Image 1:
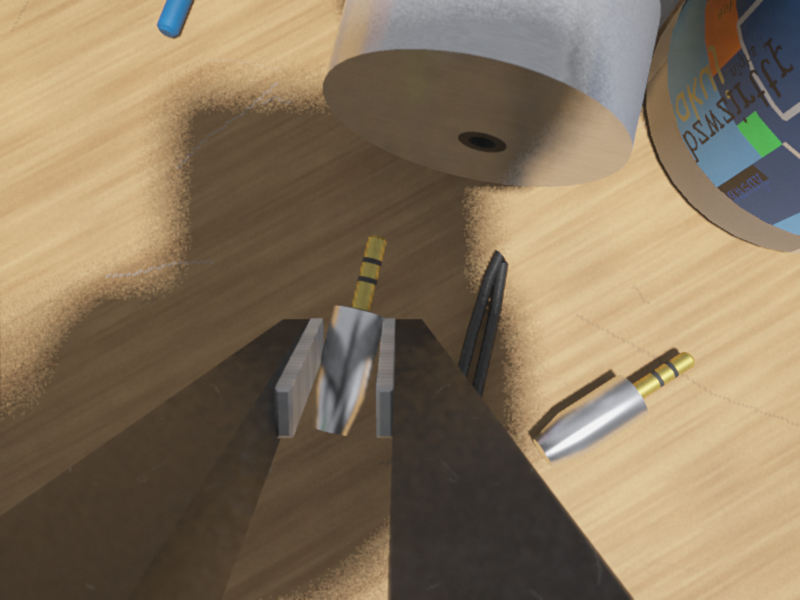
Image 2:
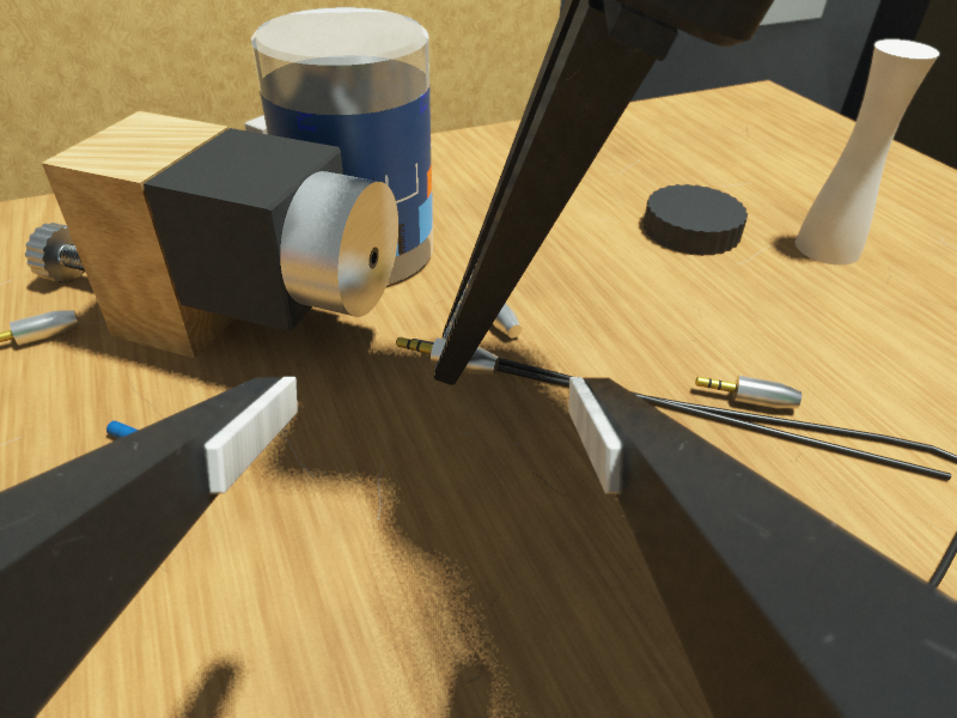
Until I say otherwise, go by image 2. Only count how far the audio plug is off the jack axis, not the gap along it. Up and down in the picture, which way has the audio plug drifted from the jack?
Down
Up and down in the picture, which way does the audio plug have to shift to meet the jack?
Up
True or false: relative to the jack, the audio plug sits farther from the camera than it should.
True
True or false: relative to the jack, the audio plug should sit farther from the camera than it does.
False
